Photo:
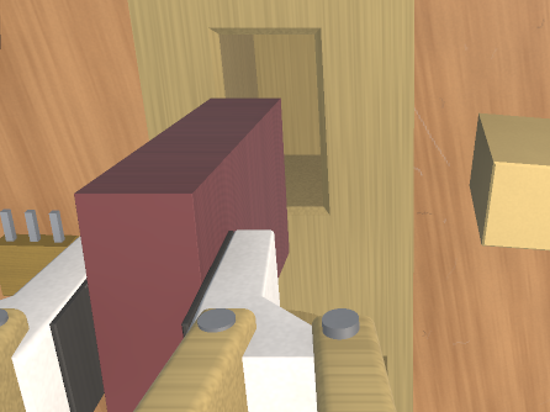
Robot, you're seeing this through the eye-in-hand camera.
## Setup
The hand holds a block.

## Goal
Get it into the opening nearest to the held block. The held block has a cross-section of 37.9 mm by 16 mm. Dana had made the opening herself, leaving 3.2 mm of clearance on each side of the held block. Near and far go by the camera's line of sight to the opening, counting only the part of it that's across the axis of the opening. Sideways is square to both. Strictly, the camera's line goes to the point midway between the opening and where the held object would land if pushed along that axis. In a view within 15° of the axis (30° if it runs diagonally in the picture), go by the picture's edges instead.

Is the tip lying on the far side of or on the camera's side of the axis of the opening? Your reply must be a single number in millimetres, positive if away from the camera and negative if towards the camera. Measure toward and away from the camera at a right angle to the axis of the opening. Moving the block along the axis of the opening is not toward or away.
9.9
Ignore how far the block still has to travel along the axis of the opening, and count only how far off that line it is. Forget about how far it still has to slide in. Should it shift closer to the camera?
Yes
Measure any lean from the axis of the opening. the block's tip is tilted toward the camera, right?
no
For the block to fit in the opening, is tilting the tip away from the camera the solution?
No
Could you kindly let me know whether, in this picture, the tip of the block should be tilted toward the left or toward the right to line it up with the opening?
The tip should be tilted toward the left.
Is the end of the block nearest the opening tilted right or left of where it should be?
right
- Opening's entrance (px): (272, 126)
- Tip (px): (251, 177)
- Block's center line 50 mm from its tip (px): (190, 261)
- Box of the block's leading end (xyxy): [210, 98, 289, 251]
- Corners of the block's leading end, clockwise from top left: (210, 98), (280, 98), (289, 251), (224, 251)
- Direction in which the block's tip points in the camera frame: [0.00, -0.32, 0.95]
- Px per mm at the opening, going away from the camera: 3.8
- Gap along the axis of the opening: 10.2 mm
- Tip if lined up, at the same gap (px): (265, 140)
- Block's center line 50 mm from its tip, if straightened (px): (194, 286)
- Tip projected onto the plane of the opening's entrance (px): (259, 162)
